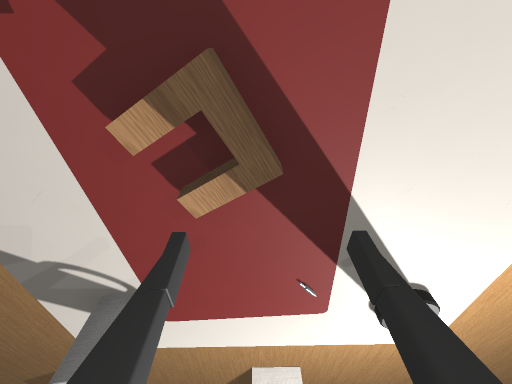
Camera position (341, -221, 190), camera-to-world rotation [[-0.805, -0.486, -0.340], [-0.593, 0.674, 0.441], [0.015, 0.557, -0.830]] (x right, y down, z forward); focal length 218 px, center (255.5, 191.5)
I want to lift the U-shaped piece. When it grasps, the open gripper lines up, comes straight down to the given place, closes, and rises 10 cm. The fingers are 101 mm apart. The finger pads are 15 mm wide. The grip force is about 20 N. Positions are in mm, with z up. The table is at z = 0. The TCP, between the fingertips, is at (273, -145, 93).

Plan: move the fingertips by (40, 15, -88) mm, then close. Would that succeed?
No.

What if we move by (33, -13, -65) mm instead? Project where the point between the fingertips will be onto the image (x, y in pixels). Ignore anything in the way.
(242, 154)

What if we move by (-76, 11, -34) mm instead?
(326, 254)
